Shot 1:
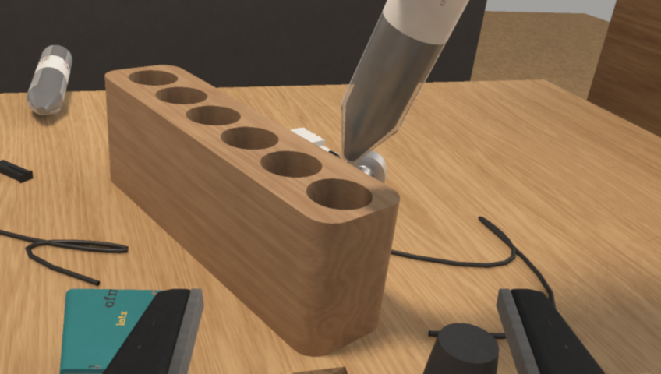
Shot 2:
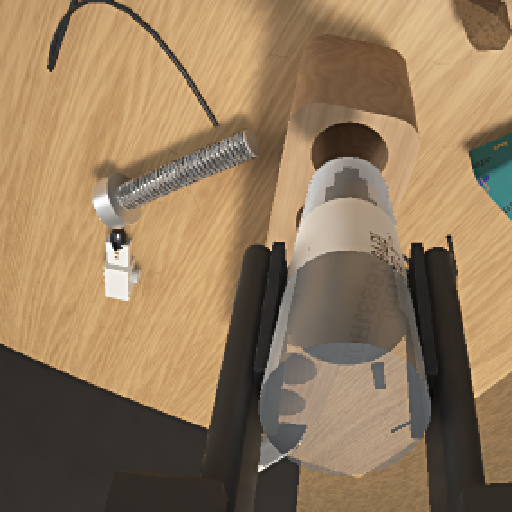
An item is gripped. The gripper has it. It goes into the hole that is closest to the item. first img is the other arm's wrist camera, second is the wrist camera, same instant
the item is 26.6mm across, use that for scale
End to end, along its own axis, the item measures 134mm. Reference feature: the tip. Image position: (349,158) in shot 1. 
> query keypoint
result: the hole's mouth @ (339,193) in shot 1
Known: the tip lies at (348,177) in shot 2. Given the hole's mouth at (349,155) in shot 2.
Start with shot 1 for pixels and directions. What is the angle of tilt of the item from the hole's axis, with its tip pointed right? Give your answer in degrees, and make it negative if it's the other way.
-16
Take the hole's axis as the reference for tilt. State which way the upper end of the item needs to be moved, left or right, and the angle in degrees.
Left, 16 degrees
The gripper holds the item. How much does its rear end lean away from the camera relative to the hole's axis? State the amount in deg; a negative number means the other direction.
-11
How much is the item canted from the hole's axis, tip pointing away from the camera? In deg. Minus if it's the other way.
+11
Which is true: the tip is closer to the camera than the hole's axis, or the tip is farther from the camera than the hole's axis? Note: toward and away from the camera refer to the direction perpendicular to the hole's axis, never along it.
closer
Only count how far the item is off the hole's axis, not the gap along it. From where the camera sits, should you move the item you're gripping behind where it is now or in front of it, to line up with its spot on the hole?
Behind
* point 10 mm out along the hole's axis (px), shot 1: (341,173)
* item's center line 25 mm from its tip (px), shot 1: (371,113)
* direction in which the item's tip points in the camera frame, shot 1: [-0.35, 0.72, 0.59]
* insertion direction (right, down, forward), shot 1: [-0.10, 0.89, 0.45]
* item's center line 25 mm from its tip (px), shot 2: (348,197)
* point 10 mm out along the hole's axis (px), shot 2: (349,169)
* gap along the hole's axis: 18 mm
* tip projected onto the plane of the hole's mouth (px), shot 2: (349,150)
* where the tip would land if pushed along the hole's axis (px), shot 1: (344,195)
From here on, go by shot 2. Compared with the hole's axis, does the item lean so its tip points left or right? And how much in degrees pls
0 degrees
